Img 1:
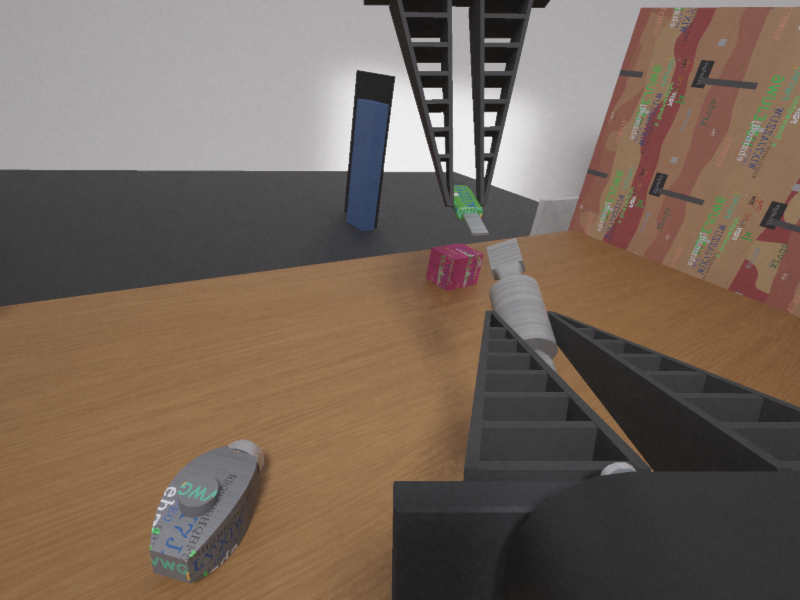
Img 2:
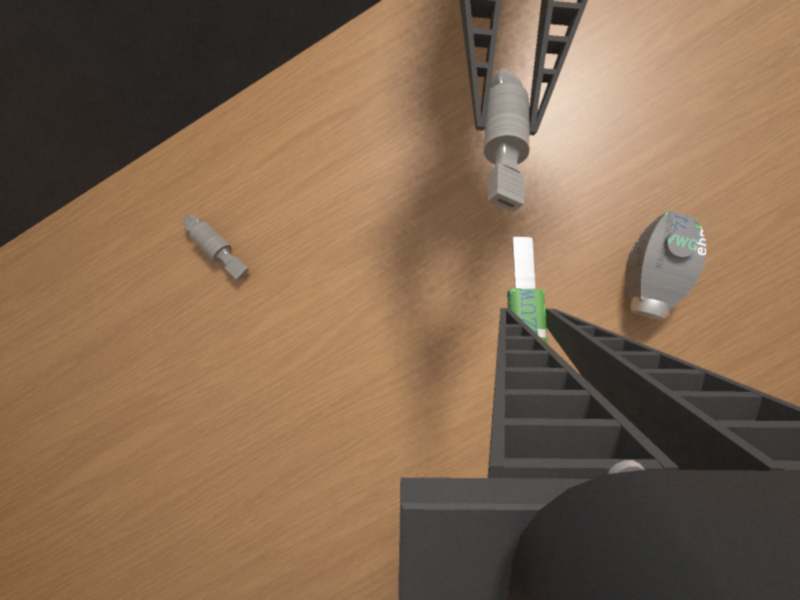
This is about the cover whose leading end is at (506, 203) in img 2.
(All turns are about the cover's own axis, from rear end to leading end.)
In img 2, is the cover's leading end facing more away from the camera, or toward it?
toward
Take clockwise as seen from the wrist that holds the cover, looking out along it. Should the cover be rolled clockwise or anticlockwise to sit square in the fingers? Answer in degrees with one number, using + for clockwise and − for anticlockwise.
25
